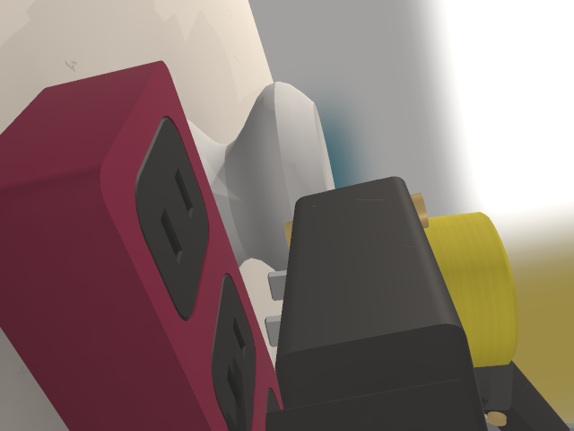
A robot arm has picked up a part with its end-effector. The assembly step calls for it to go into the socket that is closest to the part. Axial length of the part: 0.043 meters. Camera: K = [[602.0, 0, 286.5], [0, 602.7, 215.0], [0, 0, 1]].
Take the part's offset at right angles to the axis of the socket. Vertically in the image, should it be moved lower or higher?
Lower
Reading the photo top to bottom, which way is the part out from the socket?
Toward the top
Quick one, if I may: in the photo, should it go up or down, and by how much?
Down, 8.8 mm
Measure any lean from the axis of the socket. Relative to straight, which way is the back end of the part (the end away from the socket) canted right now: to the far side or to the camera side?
Far side
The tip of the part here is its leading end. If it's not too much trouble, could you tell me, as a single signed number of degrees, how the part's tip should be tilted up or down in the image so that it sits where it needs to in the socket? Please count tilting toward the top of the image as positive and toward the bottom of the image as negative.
-4.0°
